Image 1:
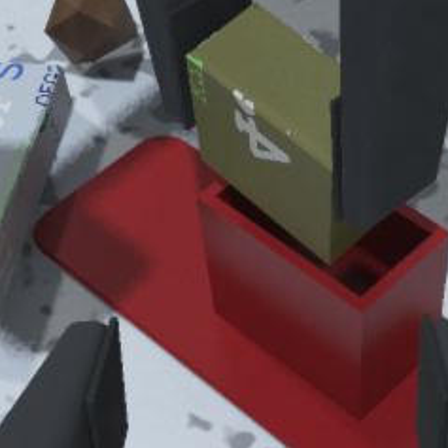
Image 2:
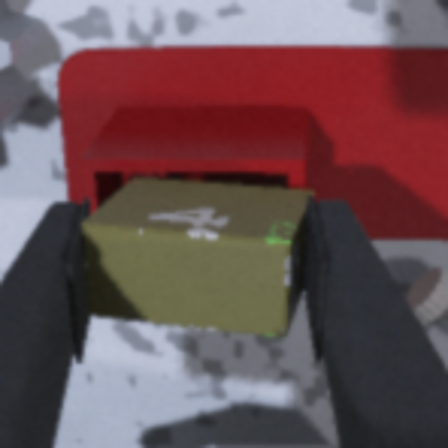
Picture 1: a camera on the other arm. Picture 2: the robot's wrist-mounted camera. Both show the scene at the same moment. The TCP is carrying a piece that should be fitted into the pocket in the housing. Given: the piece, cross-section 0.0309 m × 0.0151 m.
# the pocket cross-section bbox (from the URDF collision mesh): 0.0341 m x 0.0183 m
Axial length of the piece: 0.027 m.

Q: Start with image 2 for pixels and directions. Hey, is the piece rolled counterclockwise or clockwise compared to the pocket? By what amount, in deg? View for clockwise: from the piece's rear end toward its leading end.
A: 2° clockwise

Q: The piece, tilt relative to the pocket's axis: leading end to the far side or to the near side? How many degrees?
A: 3° to the far side

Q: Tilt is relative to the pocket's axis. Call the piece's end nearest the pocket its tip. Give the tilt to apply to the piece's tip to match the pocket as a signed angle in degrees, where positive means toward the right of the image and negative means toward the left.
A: -8°

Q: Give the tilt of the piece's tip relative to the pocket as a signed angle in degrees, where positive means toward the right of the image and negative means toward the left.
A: +8°

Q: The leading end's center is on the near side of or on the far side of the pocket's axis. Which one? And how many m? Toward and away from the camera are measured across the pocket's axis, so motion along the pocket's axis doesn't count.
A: 0.002 m to the near side

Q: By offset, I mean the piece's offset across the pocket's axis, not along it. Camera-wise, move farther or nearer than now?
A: Farther

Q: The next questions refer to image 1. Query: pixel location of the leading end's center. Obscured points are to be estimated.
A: (294, 186)

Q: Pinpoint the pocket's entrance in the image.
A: (321, 214)

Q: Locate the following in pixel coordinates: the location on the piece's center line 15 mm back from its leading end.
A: (293, 131)

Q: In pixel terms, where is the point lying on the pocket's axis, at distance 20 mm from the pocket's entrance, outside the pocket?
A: (319, 128)

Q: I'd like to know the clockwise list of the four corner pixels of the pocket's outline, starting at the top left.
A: (214, 195), (286, 139), (431, 233), (360, 297)

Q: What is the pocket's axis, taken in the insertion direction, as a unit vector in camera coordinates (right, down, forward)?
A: [0.04, 0.54, 0.84]

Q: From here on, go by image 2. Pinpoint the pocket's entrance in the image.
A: (192, 220)

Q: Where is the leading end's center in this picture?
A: (222, 225)

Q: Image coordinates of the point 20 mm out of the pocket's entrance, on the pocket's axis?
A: (176, 269)

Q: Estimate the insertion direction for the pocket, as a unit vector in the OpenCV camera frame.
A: [0.11, -0.43, 0.90]

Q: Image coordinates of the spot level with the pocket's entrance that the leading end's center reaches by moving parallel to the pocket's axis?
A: (224, 217)

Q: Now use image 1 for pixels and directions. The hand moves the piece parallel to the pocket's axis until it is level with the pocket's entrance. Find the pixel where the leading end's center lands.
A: (295, 200)
